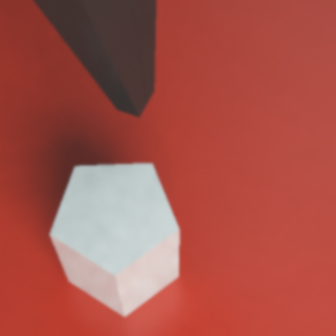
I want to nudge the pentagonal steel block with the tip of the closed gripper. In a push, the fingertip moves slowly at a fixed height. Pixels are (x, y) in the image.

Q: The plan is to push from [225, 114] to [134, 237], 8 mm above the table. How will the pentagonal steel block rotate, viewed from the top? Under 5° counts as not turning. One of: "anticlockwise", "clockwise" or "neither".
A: neither
